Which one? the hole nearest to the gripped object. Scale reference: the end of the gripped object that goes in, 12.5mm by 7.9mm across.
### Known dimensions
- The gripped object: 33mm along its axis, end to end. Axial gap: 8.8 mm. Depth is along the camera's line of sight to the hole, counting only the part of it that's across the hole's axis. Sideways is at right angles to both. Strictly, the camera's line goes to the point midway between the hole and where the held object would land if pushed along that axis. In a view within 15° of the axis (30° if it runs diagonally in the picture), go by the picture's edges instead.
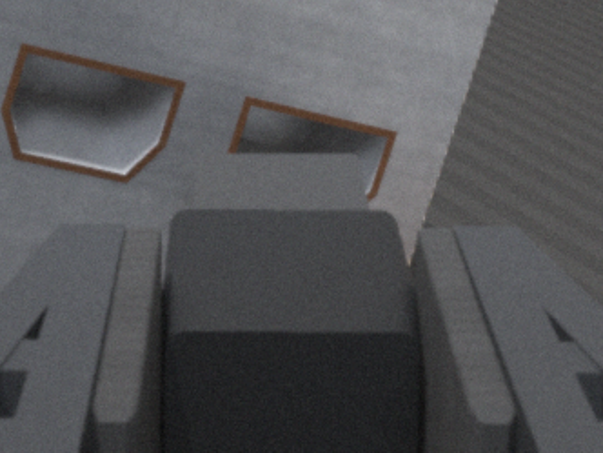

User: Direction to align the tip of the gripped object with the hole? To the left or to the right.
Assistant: Right
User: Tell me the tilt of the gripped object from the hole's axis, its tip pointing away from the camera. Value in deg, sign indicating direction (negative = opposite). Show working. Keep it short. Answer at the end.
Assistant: Tip at [277, 201]
30 mm back along its center line: [289, 392]
If it were straight, that would be at [396, 414]
The difference has a component of 70.1 px nearer to the camera
At about 14.81 px/mm, that's 70.1 / 14.81 = 4.7 mm
Its back end leans asin(4.7 / 30) = 9° that way, so its tip points further from the camera
Answer: 9
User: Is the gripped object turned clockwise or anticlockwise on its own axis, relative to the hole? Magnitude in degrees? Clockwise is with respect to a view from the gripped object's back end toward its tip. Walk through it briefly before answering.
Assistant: Across its tip, its midline runs from [198, 200] to [356, 201]
Matched to the hole, that would run from [201, 178] to [352, 224]
So it's rolled about 17° anticlockwise
Answer: 17° anticlockwise
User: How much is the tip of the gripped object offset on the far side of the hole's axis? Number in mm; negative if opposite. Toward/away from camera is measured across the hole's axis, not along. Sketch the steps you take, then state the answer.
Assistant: Tip at [277, 201], hole at [305, 166]
Gap along the axis ≈ 8.8 mm
Pushed straight in, it lands at [252, 156]
Its miss has a component of 36.8 px nearer to the camera
Scale that way ≈ 10.79 px/mm
Offset = 36.8 / 10.79 = 3.4 mm
Answer: -3.4
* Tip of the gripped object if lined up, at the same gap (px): [334, 210]
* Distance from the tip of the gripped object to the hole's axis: 4.8 mm
